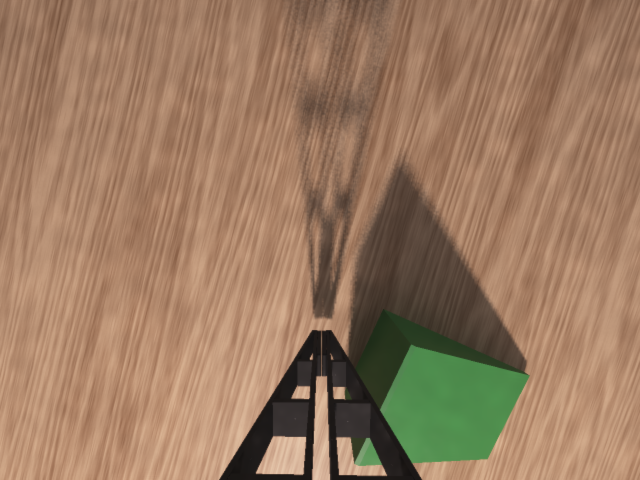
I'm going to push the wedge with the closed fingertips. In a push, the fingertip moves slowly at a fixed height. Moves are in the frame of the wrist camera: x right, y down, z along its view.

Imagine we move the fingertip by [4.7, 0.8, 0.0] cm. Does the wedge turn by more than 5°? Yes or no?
Yes
